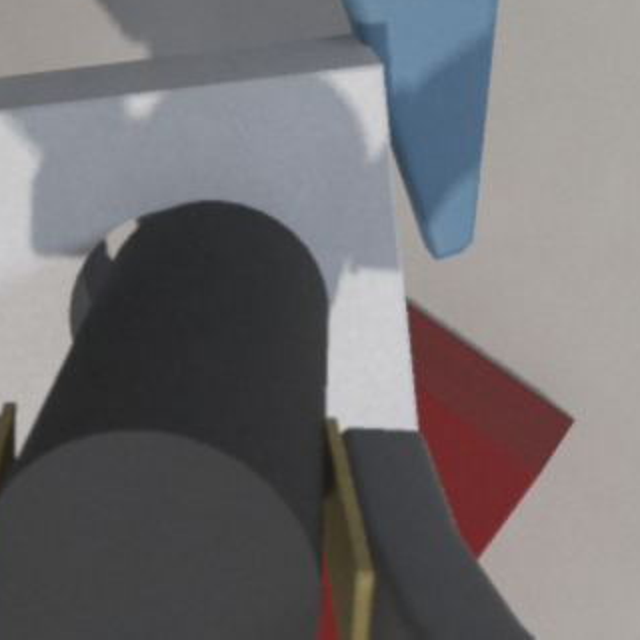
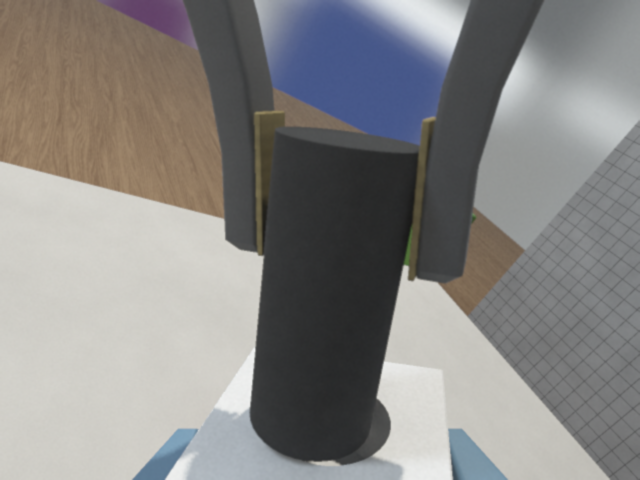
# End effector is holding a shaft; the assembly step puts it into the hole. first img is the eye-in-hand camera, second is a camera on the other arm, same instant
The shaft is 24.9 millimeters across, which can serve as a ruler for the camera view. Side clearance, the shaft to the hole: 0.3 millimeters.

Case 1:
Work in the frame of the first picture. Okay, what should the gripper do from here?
Swing the shaft's rear end 6 deg right, pivoting on its tip. Move the shaft 3.5 mm left and 1.7 mm away from the camera. Then slide it straight in.
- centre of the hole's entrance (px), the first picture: (183,318)
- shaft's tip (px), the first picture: (214,309)
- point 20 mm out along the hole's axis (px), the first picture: (181,394)
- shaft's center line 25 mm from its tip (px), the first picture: (190,407)
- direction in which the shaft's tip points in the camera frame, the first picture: [0.14, -0.22, 0.97]
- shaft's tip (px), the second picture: (310,413)
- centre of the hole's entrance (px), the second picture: (328,417)
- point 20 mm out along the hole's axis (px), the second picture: (332,331)
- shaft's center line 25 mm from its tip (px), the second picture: (326,304)
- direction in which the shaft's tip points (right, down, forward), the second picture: [-0.13, 0.94, 0.33]
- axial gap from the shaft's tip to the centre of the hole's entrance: 1.4 mm
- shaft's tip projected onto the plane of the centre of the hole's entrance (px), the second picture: (310,418)
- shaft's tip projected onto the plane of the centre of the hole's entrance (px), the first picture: (214,304)
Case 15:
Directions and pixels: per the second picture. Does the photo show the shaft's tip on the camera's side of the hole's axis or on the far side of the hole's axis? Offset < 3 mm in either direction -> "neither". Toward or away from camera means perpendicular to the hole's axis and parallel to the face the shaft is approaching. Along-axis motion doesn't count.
neither
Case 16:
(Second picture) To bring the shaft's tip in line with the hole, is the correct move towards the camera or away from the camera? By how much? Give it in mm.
0.5 mm away
